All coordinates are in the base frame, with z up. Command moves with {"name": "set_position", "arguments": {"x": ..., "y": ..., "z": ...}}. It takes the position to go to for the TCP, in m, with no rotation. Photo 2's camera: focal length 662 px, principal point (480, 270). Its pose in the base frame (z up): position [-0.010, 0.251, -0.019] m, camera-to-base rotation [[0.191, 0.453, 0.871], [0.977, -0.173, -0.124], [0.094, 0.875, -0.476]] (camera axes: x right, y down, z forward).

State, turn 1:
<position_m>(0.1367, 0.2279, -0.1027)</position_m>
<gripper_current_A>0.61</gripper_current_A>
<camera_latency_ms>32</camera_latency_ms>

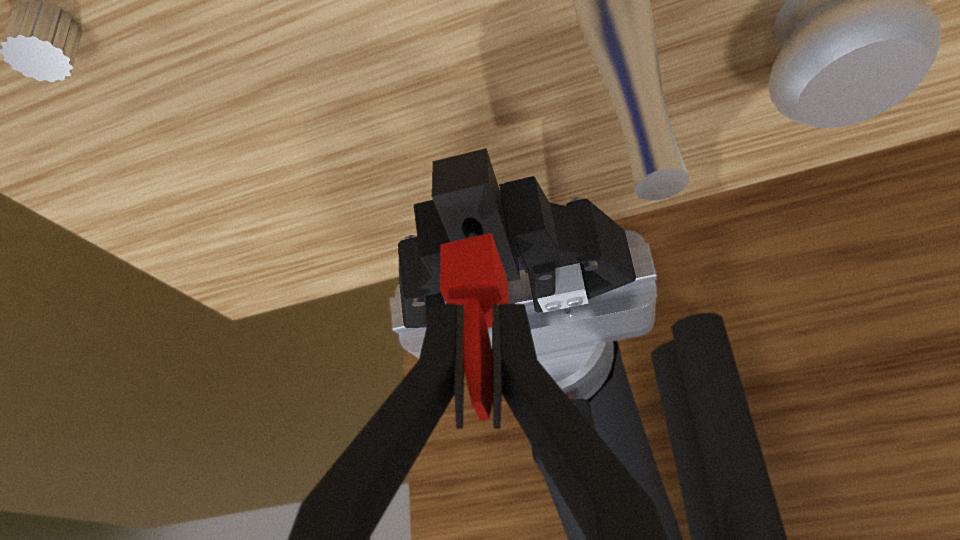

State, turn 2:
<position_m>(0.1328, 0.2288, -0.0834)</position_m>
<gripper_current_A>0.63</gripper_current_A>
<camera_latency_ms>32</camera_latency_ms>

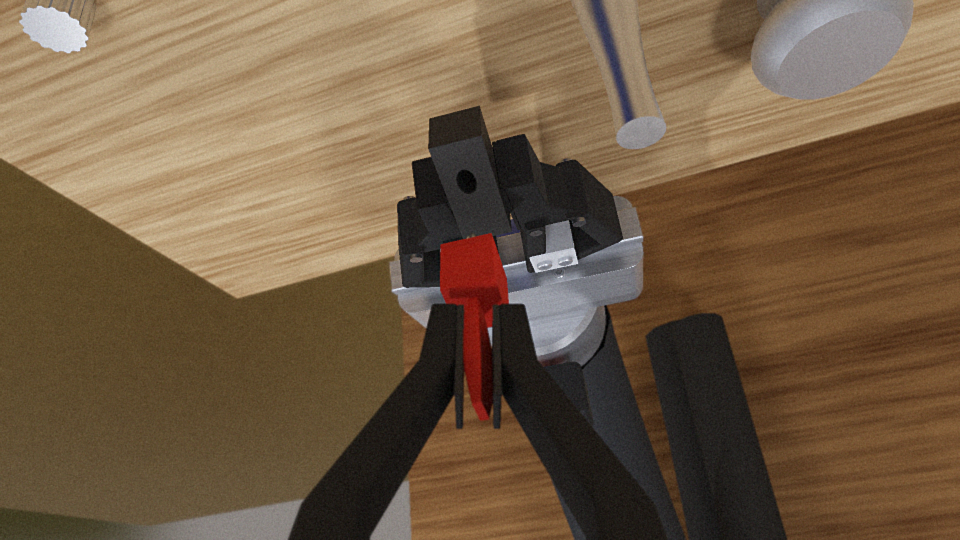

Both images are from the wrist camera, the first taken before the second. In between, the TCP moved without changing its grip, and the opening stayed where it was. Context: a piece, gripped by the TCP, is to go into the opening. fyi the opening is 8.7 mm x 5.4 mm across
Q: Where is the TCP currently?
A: (0.1328, 0.2288, -0.0834)
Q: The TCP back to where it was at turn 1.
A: {"name": "set_position", "arguments": {"x": 0.1367, "y": 0.2279, "z": -0.1027}}
